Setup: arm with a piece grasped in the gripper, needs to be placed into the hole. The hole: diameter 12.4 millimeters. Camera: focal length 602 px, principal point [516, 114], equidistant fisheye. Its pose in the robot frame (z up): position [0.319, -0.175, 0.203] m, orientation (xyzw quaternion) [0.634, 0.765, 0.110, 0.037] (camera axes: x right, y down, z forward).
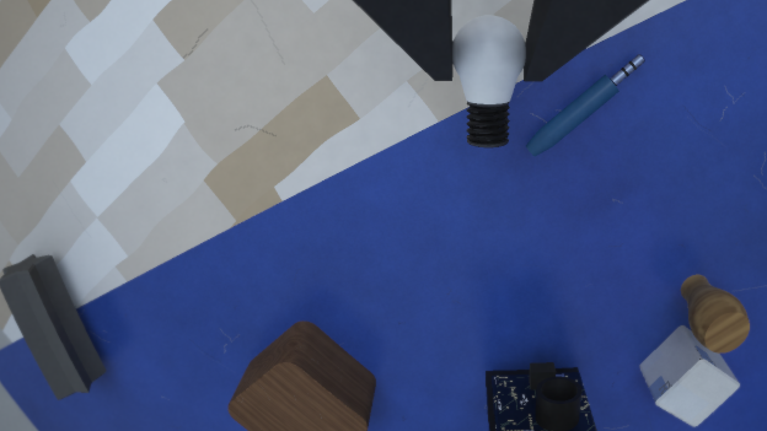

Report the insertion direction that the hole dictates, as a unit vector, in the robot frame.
[0.98, 0.17, 0.00]
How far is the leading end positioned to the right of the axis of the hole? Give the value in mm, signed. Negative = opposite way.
-24.3
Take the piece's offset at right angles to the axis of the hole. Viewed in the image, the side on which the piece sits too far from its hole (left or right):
Left
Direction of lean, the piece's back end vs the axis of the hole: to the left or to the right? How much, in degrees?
0°
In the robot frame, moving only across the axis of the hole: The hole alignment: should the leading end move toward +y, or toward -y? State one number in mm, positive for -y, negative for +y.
-24.4
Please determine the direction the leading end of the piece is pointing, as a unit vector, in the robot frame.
[0.98, 0.17, 0.00]
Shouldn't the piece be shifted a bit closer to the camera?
No
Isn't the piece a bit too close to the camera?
Yes
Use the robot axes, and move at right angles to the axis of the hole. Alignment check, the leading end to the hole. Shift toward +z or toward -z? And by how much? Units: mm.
2.5 mm -z
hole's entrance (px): [559, 389]
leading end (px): [487, 142]
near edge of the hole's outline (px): [559, 401]
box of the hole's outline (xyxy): [541, 379, 577, 401]
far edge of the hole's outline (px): [558, 379]
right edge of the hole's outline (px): [577, 390]
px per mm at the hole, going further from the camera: 1.8
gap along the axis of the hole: 88.1 mm
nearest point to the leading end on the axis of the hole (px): [574, 140]
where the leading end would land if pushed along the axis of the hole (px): [486, 397]
